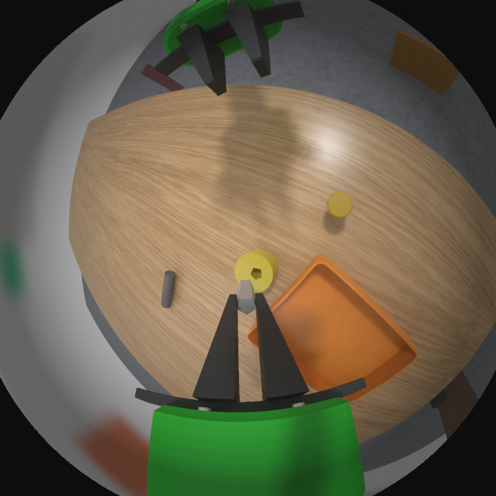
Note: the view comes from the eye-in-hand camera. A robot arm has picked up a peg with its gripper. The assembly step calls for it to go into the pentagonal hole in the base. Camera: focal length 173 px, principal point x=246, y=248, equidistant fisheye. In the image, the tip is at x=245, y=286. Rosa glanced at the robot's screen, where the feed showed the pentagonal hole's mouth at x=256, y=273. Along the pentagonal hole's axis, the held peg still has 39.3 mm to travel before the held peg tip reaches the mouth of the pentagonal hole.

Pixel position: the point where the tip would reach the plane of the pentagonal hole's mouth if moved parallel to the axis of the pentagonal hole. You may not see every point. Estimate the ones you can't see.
x=261, y=273
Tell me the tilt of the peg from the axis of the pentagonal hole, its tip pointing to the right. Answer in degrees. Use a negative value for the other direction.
-25
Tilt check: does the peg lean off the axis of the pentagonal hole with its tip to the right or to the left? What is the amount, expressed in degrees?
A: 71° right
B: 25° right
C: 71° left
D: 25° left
D
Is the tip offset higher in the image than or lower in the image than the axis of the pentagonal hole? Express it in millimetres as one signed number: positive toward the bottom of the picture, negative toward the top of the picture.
-0.8
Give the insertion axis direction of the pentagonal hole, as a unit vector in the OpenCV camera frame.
[0.40, -0.13, 0.91]
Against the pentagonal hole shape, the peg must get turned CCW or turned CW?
CW
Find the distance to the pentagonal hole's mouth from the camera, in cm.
17.9 cm
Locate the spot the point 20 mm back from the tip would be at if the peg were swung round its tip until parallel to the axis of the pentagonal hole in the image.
x=234, y=294
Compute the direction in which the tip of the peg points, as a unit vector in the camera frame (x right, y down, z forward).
[-0.02, -0.19, 0.98]
